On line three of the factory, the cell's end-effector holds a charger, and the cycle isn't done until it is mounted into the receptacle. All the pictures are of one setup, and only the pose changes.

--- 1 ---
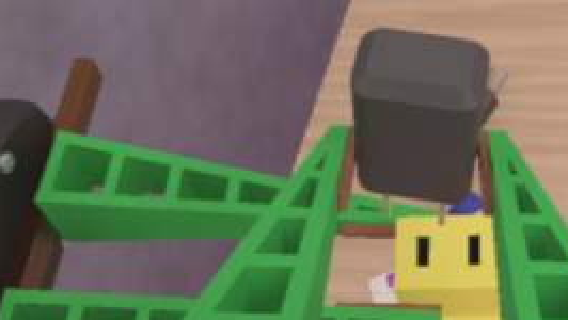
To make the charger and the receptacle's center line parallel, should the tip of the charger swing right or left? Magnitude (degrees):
Right, 7.8°

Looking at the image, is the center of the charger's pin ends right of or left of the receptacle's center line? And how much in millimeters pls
Left, 5.2 mm
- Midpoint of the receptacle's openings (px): [448, 250]

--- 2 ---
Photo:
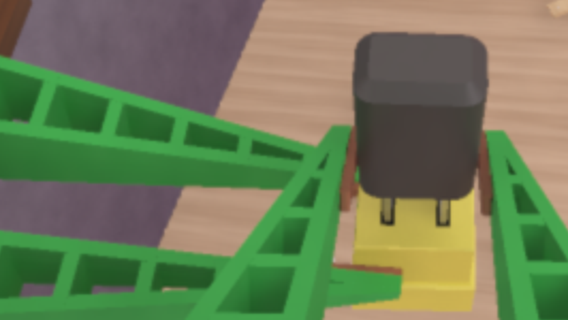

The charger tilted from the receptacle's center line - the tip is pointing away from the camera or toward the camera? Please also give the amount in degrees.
0.0°

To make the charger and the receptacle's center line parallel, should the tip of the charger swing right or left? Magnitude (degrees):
0.0°

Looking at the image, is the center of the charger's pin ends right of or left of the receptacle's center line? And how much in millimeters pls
0.0 mm
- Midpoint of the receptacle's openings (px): [415, 210]

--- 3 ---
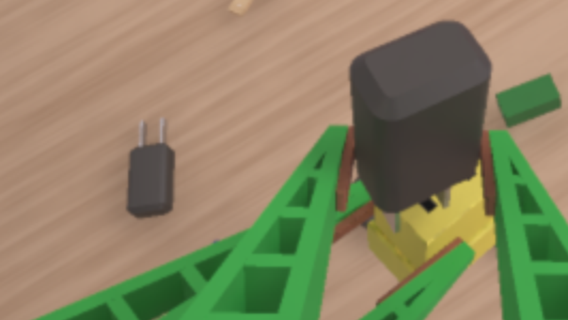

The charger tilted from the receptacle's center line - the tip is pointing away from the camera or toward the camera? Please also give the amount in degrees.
0.0°

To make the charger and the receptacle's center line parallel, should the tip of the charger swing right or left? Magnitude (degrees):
0.0°

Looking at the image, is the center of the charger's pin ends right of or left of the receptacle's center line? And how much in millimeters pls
Left, 5.8 mm
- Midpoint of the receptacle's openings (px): [442, 182]

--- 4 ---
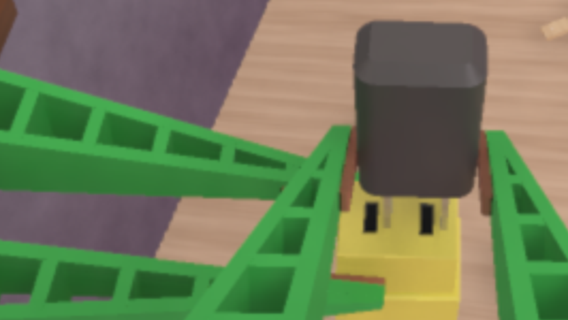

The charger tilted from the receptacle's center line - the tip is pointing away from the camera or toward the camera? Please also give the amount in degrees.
Toward, 3.5°

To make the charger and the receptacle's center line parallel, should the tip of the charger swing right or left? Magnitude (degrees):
Left, 0.1°

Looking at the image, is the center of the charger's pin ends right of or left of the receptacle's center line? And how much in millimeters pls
Right, 3.8 mm
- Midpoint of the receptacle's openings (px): [398, 218]

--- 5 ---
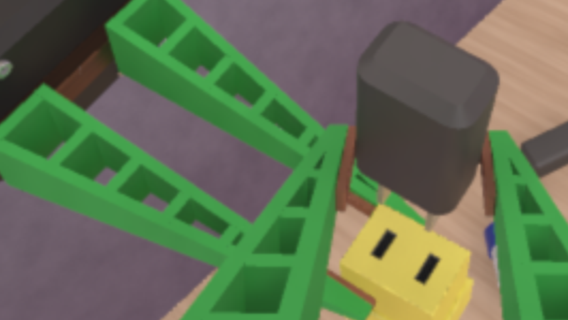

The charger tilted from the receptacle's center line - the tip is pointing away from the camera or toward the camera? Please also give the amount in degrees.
Away, 1.5°

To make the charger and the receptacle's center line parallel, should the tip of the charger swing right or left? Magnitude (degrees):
Right, 2.7°

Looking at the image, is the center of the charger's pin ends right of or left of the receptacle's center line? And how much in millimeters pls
Right, 0.8 mm
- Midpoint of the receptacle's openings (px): [405, 256]

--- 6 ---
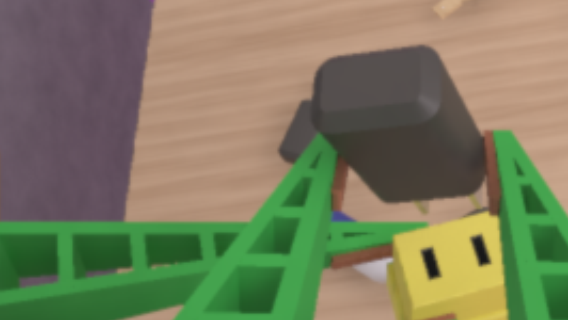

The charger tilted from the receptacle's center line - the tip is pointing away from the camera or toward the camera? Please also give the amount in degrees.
Away, 8.2°

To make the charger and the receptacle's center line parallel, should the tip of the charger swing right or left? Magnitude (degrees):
Left, 16.3°

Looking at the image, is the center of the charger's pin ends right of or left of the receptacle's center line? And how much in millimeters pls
Left, 2.3 mm
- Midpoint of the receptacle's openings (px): [455, 256]
